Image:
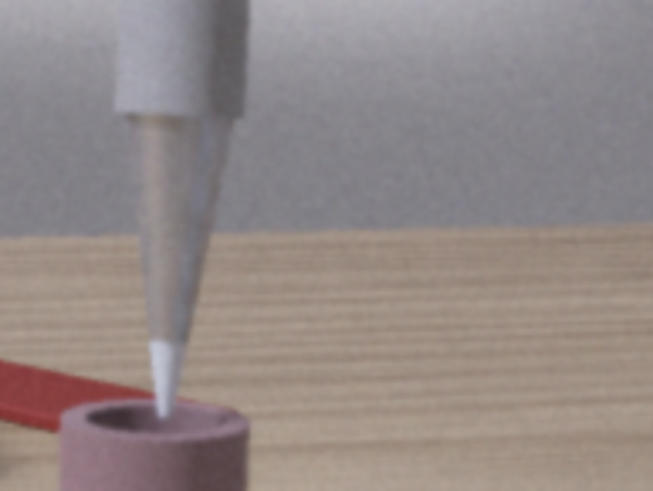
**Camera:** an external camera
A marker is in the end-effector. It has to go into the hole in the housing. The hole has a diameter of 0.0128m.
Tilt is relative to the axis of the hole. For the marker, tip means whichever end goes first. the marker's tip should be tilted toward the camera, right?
no
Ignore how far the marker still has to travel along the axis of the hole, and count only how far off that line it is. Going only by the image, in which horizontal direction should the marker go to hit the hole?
Leftward
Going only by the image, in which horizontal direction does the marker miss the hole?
Rightward
